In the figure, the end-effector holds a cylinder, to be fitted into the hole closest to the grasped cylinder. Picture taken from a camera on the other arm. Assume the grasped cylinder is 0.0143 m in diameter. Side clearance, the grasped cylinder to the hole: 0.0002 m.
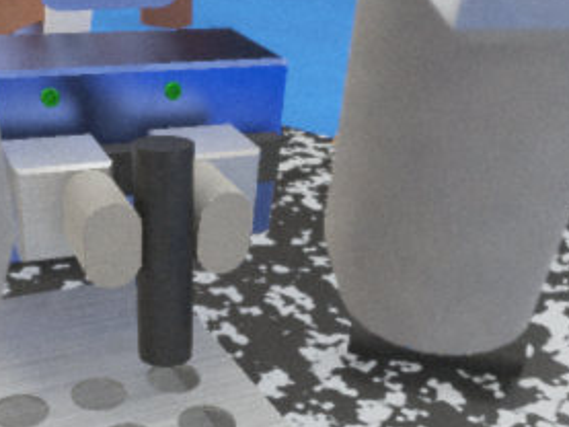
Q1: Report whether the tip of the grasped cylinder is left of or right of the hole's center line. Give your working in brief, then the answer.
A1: Leading end at [165, 353], hole at [173, 377]
Gap along the axis ≈ 5.9 mm
Pushed straight in, it lands at [164, 372]
Its miss has a component of 8.9 px left
Scale that way ≈ 3.75 px/mm
Offset = 8.9 / 3.75 = 2.4 mm
Answer: Left
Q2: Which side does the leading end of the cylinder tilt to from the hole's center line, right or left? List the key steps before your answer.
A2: Leading end at [165, 353]
50 mm back along its center line: [163, 163]
If it were straight, that would be at [172, 168]
The difference has a component of 9.0 px left
At about 4.4 px/mm, that's 9.0 / 4.4 = 2.0 mm
Its back end leans asin(2.0 / 50) = 2° that way, so its leading end points right
Answer: Right
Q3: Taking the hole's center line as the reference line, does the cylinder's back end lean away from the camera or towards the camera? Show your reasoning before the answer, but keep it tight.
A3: If it were straight, the cylinder would be seen about 56° from end-on
It's seen about 61° from end-on
Its back end leans 61 - 56 = 5° away from the camera, so its leading end points towards the camera
Answer: Away
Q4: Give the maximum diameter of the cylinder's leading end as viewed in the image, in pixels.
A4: 54 px
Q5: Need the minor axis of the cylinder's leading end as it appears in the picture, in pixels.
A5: 26 px
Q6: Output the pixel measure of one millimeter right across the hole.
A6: 3.8
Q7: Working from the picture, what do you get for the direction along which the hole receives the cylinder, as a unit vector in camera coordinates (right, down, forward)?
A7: [-0.05, 0.80, 0.60]
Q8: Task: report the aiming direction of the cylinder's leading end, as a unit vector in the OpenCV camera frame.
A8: [-0.01, 0.85, 0.53]
